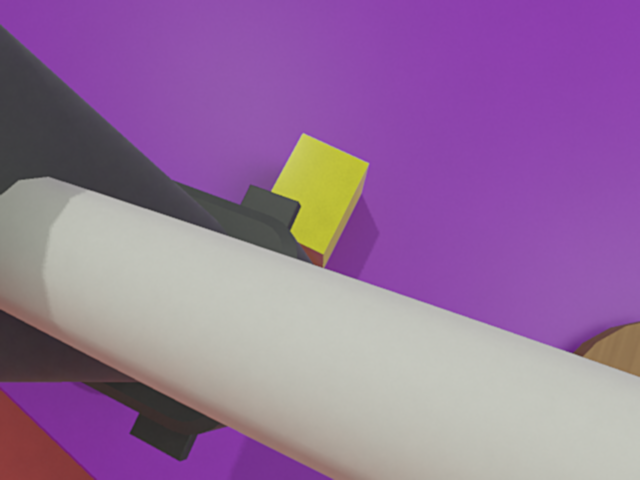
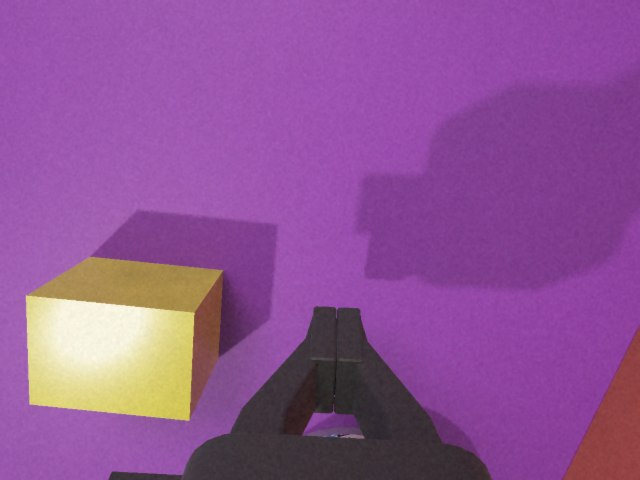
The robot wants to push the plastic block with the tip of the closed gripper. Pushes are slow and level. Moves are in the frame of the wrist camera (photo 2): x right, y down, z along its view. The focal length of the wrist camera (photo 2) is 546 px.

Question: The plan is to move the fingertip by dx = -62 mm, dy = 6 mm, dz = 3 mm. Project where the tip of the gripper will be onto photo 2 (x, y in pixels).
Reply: (148, 347)

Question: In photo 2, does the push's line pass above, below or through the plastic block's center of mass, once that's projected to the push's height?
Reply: Through it

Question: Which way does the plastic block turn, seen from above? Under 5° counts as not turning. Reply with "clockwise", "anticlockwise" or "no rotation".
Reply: no rotation

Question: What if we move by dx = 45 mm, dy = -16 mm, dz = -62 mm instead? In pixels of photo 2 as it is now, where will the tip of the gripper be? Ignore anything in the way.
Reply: (554, 304)

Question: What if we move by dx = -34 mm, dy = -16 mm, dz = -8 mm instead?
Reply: (228, 285)
